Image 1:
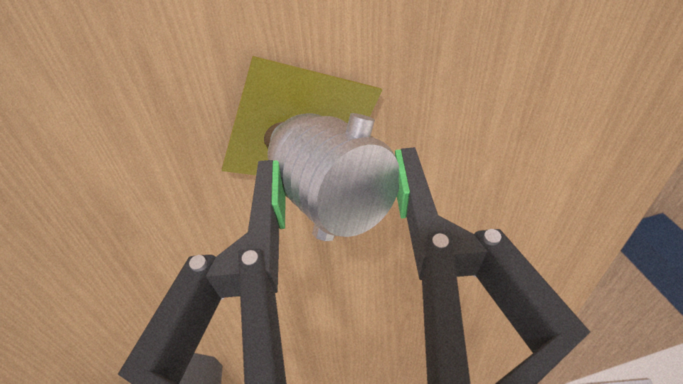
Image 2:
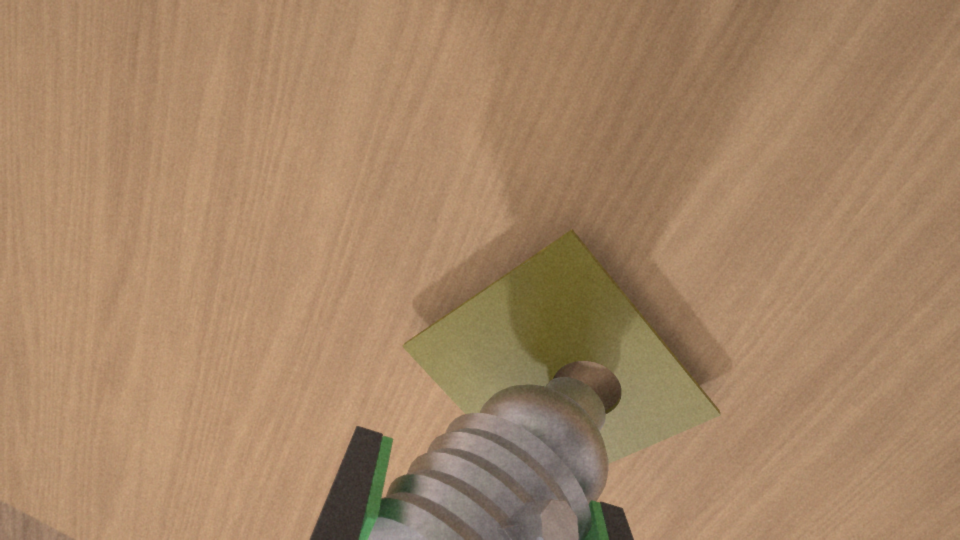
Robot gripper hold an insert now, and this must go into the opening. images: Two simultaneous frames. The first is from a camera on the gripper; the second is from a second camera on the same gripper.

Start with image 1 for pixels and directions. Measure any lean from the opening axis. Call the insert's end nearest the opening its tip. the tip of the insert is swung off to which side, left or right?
left
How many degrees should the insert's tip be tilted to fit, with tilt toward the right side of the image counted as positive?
18.4°
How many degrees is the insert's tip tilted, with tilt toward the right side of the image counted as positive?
-18.4°
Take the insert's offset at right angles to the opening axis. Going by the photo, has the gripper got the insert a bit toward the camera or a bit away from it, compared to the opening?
A bit toward the camera, 2.0 mm.
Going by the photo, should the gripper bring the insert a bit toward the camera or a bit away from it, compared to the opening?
A bit away from the camera, 2.0 mm.
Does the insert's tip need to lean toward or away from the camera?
It needs to lean toward the camera.
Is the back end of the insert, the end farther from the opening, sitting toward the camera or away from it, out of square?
Toward the camera
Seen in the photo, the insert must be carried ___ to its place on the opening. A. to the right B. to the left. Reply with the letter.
B
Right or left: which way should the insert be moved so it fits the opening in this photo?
left
